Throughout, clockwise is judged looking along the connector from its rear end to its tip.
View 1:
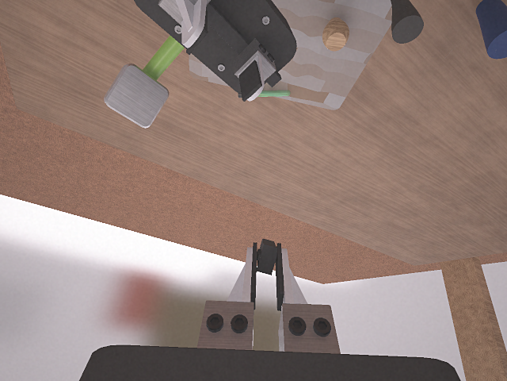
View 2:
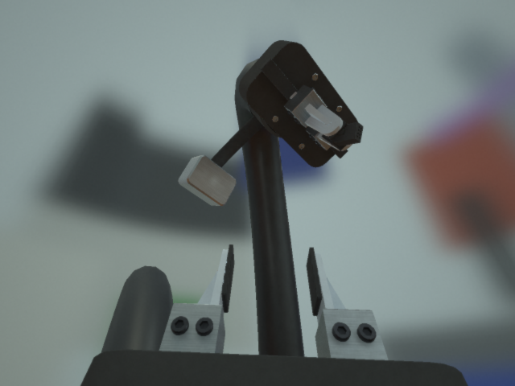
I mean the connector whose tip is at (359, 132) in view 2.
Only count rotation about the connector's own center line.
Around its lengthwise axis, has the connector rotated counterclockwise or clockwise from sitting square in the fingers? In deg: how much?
14° clockwise
